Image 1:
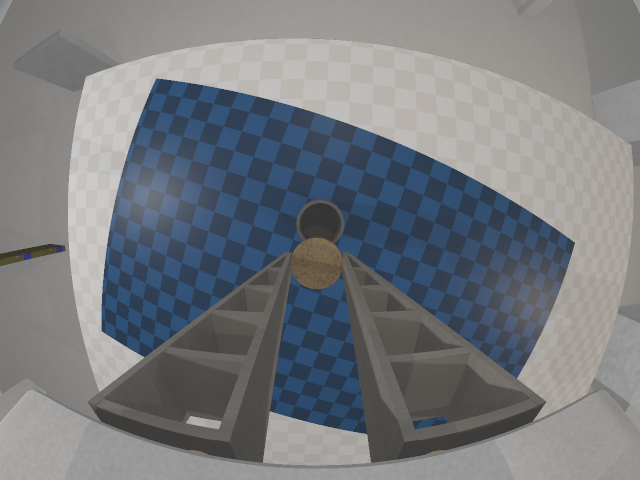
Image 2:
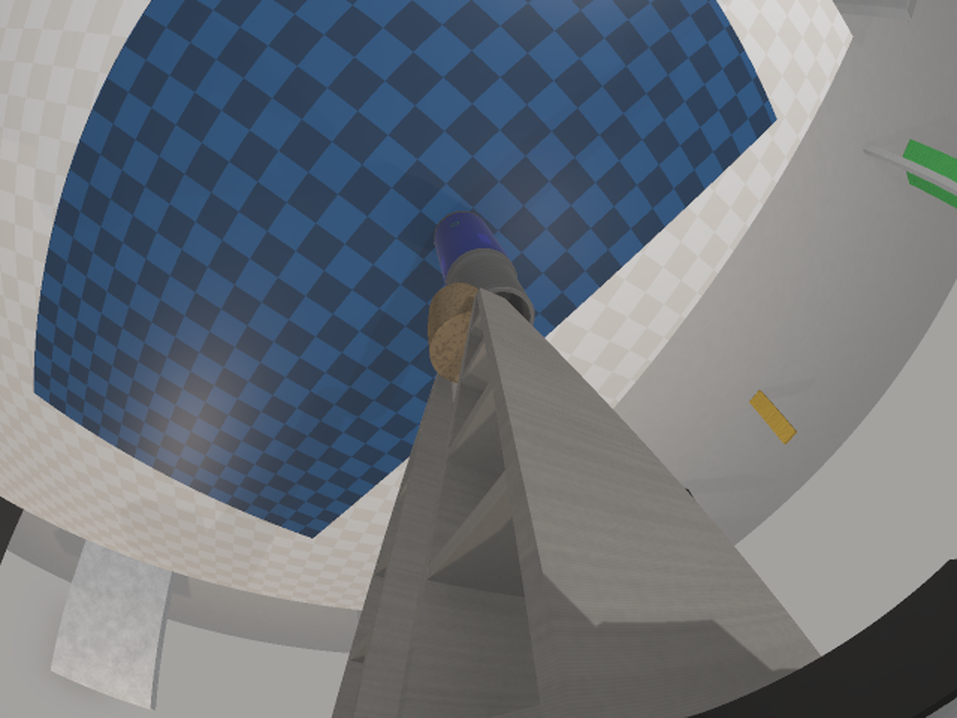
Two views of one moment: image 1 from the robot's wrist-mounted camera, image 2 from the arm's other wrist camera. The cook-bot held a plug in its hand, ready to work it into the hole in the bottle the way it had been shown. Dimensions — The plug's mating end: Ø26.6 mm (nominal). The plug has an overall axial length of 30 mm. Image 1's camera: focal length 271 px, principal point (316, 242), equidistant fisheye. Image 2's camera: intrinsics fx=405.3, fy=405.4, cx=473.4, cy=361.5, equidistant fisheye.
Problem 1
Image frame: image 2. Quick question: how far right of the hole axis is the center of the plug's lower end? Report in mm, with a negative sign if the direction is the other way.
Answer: -13.8
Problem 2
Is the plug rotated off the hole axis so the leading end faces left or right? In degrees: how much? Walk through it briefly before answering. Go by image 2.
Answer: Leading end at (457, 309)
10 mm back along its center line: (462, 321)
If it were straight, that would be at (461, 322)
The difference has a component of 0.9 px right
At about 2.72 px/mm, that's 0.9 / 2.72 = 0.3 mm
Its back end leans asin(0.3 / 10) = 2° that way, so its leading end points left
Answer: left, 2°
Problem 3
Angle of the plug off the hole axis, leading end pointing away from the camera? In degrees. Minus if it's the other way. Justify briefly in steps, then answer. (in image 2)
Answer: If it were straight, the plug would be seen about 30° from end-on
It's seen about 28° from end-on
Its back end leans 30 - 28 = 2° closer to the camera, so its leading end points farther from the camera
Answer: 2
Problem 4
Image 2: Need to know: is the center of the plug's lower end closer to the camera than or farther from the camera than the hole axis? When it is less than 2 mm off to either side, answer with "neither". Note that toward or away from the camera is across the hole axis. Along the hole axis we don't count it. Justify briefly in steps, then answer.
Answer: Leading end at (457, 309), hole at (499, 321)
Gap along the axis ≈ 2.8 mm
Pushed straight in, it lands at (456, 305)
Its miss has a component of 29.2 px closer to the camera
Scale that way ≈ 2.11 px/mm
Offset = 29.2 / 2.11 = 13.8 mm
Answer: closer
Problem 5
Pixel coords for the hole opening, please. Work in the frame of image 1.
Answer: (320, 224)
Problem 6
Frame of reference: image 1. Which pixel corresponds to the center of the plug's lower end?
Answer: (319, 254)
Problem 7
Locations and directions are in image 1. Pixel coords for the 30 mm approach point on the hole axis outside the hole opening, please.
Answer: (320, 227)
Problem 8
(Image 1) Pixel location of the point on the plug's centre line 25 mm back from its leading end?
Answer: (317, 262)
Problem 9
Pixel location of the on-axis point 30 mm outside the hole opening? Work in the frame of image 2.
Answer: (517, 364)
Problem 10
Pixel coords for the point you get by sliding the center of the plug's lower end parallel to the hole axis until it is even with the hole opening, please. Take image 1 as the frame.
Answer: (319, 254)
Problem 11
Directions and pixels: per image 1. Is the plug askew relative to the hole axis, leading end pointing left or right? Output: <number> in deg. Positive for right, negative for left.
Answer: 2
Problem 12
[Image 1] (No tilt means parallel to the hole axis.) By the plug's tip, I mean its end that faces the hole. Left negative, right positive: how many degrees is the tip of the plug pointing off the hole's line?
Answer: 2°
